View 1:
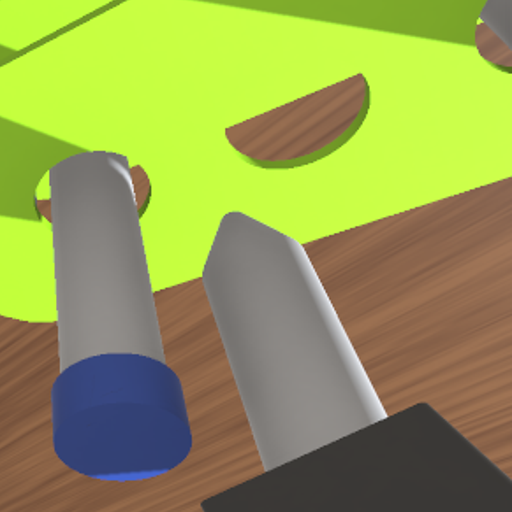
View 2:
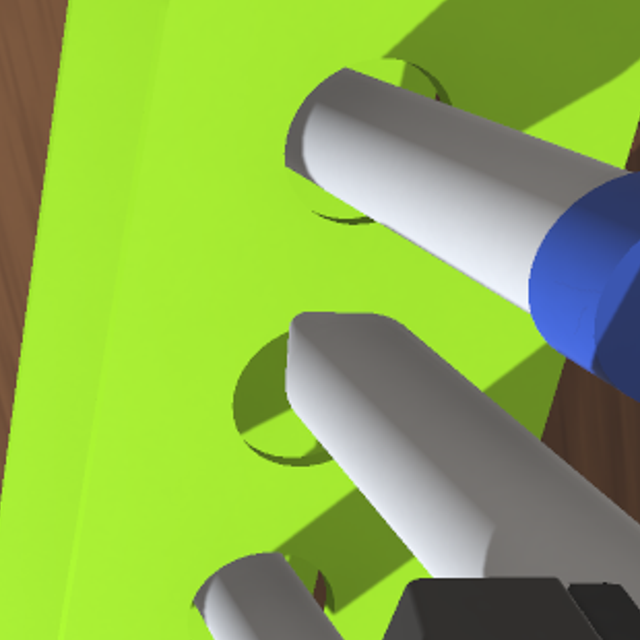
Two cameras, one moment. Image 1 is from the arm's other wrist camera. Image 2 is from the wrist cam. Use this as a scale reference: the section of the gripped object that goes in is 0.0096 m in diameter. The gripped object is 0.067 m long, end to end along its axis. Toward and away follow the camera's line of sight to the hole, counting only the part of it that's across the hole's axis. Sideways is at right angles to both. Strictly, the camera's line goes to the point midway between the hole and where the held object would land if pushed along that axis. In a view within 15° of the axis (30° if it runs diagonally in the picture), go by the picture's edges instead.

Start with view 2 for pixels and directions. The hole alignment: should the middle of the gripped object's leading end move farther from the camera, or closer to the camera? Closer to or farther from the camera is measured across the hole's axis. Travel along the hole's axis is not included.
Farther
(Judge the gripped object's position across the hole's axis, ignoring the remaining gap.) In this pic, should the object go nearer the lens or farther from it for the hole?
Farther
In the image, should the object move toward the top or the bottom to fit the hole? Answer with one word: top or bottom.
bottom
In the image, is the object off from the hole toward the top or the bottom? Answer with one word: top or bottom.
top
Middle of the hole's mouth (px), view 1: [295, 116]
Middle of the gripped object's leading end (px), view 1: [232, 219]
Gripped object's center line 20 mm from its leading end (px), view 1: [285, 348]
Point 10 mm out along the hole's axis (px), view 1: [321, 168]
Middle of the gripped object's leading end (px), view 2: [304, 325]
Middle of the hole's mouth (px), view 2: [311, 397]
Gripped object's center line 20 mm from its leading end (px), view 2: [432, 453]
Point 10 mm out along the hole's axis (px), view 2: [364, 450]
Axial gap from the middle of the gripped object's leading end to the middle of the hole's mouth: 6.6 mm
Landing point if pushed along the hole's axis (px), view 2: [272, 296]
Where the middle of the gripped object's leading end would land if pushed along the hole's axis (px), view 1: [221, 185]
